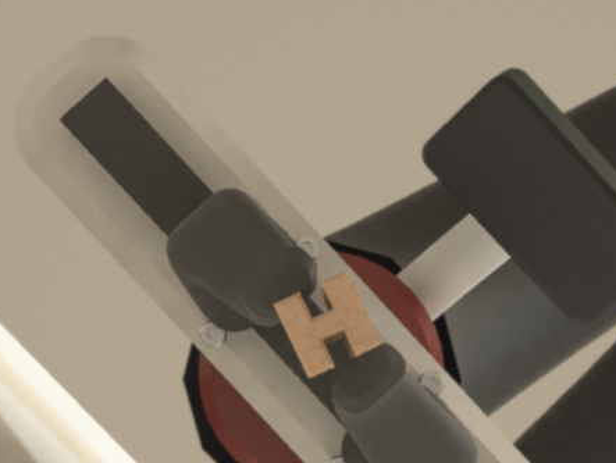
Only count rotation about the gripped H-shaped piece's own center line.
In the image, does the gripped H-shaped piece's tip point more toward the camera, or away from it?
toward
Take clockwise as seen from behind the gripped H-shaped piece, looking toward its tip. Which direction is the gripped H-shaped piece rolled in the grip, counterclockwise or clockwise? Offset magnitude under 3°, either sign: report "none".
counterclockwise
